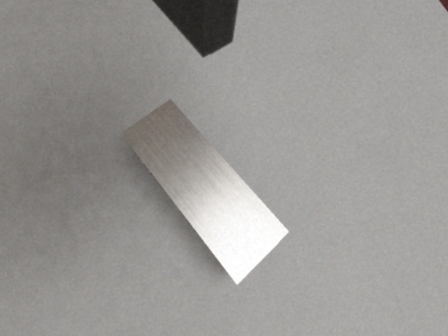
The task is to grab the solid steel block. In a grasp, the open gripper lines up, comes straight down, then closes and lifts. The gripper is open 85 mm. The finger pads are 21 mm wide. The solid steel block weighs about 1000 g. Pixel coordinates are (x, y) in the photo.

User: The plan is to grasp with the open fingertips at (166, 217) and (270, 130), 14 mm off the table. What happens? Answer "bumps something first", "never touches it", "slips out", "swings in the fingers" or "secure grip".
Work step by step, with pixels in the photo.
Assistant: Way in: clear.
The fingers overlap it by 28 mm from their tips.
Width at the pads: 33 mm
Once gripped, the pads press on it head-on.
Weight: about 1000 g
Center of mass: (199, 187), 1 mm horizontally from the middle of where it's gripped
The pads can hold that.
Answer: secure grip
